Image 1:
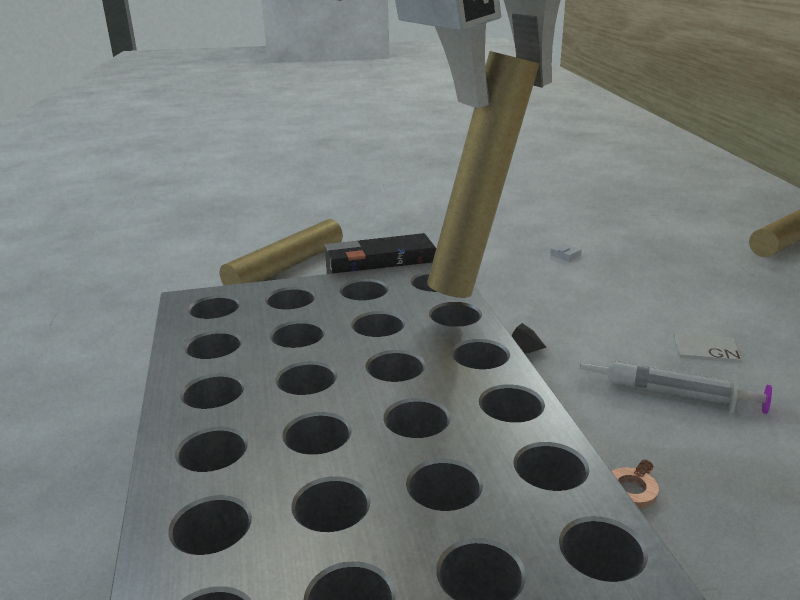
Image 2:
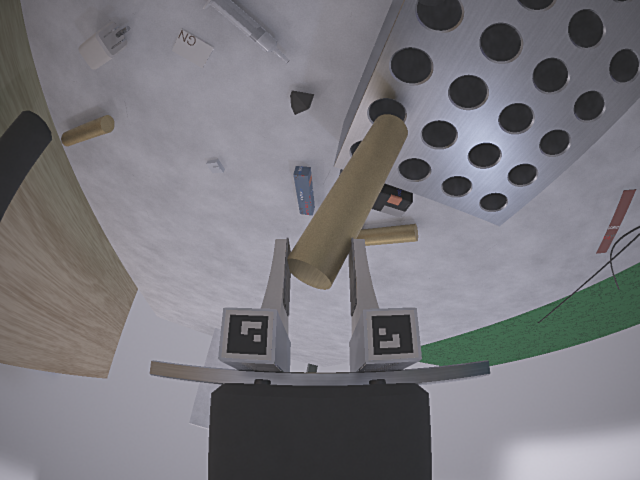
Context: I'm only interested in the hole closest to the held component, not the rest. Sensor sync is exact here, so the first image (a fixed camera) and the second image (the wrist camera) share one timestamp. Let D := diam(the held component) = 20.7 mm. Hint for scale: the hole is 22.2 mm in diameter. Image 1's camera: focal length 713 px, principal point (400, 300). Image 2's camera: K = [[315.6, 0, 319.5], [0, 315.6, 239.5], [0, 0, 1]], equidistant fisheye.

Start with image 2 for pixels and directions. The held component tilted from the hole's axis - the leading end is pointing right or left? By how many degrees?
right, 16°
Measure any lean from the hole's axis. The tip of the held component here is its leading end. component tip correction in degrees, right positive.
-16
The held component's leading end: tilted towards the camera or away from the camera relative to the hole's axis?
away
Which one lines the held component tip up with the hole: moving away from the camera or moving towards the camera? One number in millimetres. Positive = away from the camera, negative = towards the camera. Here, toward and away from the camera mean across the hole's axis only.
-1.0
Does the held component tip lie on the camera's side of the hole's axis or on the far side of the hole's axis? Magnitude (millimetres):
far side, 1.0 mm
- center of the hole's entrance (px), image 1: (455, 313)
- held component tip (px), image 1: (449, 288)
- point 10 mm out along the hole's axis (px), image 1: (455, 294)
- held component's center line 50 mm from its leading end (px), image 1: (479, 180)
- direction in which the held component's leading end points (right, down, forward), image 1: [-0.23, 0.91, 0.34]
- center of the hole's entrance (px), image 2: (386, 114)
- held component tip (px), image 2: (390, 129)
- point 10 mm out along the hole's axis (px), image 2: (386, 124)
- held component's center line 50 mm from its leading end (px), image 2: (358, 186)
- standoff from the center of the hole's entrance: 13.3 mm
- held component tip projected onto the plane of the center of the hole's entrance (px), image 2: (391, 116)
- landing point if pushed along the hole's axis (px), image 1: (449, 314)
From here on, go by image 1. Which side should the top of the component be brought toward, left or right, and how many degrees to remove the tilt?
Left, 14°
